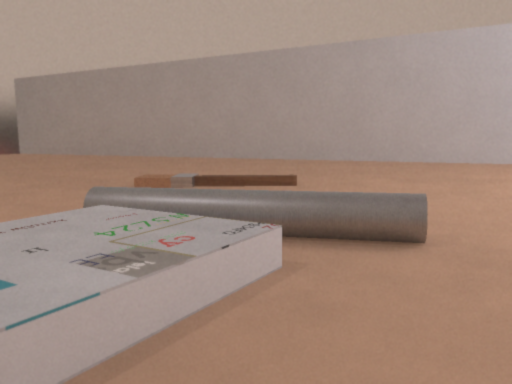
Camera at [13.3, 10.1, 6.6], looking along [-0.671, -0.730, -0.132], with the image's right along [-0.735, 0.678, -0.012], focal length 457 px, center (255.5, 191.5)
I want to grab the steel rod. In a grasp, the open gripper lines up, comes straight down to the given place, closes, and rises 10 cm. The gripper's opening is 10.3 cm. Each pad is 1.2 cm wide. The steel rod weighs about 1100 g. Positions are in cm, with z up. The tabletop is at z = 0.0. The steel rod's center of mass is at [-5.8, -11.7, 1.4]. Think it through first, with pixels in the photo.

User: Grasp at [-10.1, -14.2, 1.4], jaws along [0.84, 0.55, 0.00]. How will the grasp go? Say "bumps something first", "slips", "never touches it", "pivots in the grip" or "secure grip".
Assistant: Open fingertips: [248, 213] and [279, 192]
Their height above the table: 1.4 cm
Way in: a finger hits the steel rod at [257, 191].
Answer: bumps something first
